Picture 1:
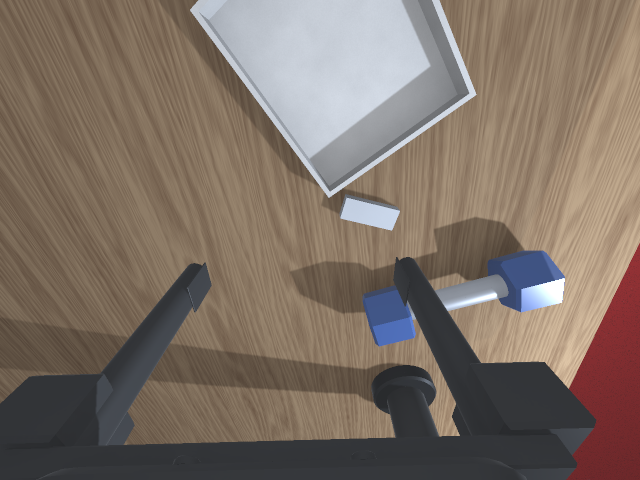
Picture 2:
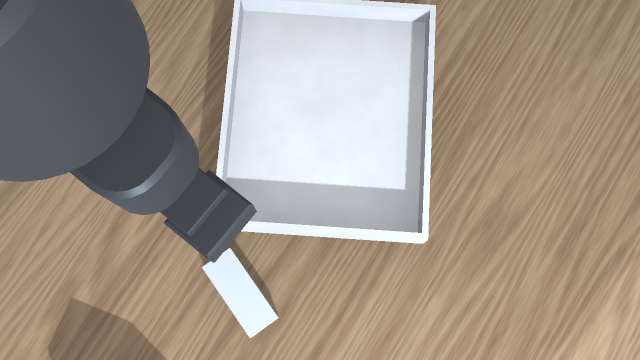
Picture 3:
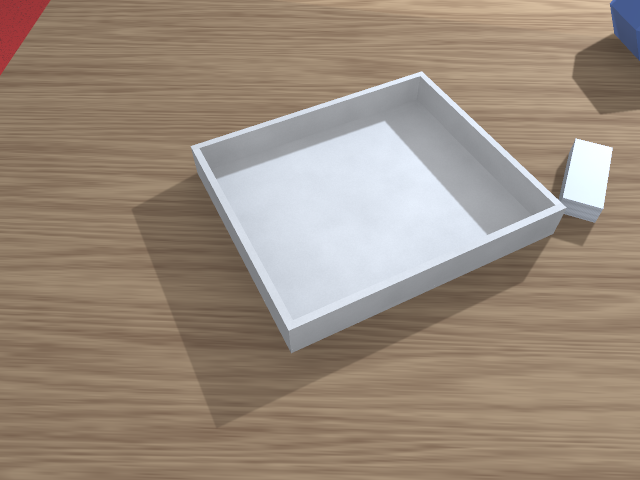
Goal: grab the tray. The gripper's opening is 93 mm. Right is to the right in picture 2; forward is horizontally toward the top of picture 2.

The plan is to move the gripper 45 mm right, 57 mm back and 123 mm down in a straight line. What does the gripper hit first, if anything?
Nothing
